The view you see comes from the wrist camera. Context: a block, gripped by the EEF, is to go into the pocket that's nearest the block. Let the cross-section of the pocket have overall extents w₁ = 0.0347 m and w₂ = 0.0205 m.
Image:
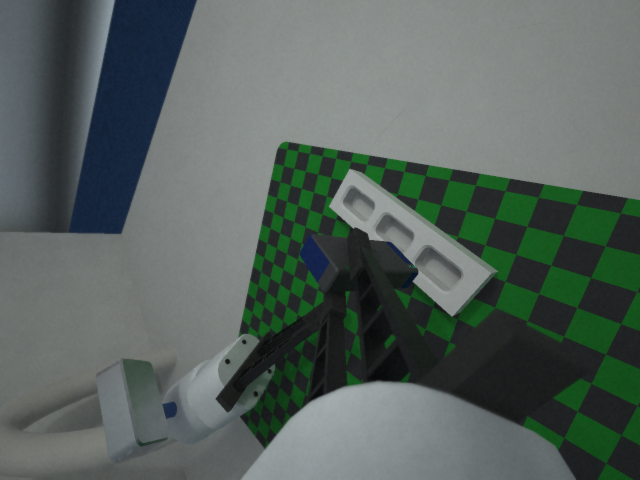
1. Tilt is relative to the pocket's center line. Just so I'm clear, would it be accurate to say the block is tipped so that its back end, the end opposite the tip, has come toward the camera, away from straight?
No
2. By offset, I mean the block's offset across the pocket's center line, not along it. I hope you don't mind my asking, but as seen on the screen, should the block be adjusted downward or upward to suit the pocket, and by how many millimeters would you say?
Downward, 6.8 mm
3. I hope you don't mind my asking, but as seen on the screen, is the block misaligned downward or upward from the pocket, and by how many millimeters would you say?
Upward, 6.8 mm
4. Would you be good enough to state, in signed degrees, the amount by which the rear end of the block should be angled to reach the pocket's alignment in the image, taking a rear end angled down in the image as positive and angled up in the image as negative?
+5.1°
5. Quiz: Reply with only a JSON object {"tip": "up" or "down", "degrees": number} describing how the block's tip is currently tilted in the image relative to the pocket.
{"tip": "down", "degrees": 5.1}
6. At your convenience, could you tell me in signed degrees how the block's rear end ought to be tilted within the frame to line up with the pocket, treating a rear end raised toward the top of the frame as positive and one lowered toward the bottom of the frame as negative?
-5.1°
